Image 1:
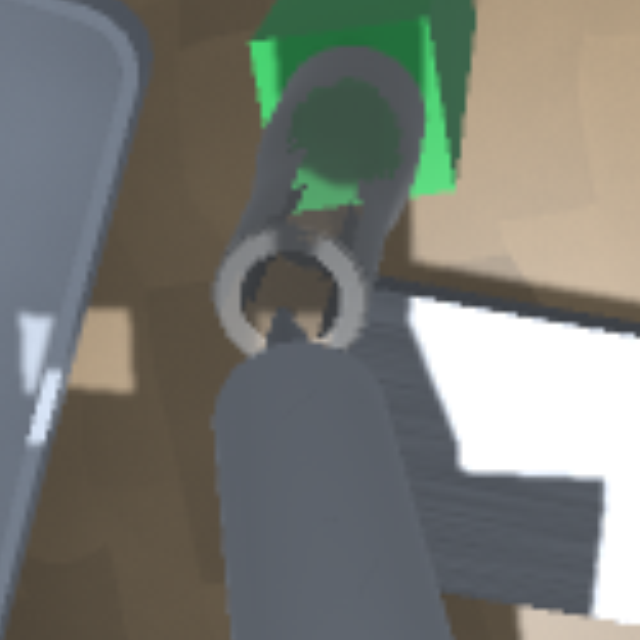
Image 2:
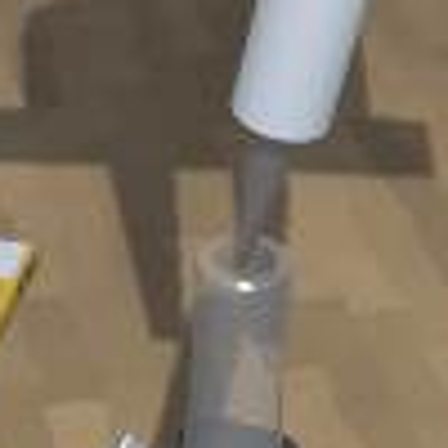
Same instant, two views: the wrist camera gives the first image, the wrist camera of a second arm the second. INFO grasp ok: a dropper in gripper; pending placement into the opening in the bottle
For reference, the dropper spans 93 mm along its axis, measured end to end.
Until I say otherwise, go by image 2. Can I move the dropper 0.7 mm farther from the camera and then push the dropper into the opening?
No. Swing the dropper's back end 10° left, pivoting on its tip. Then make that move, and push it straight in.
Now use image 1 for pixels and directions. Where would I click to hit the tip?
(282, 316)
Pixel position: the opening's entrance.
(290, 299)
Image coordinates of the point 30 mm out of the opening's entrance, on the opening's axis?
(240, 444)
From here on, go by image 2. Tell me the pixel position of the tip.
(242, 246)
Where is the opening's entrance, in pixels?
(244, 258)
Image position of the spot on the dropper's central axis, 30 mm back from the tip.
(300, 41)
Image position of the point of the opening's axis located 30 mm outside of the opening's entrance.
(257, 49)
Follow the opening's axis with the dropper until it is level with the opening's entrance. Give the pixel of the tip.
(241, 261)
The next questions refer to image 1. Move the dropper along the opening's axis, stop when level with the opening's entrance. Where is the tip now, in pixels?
(285, 307)
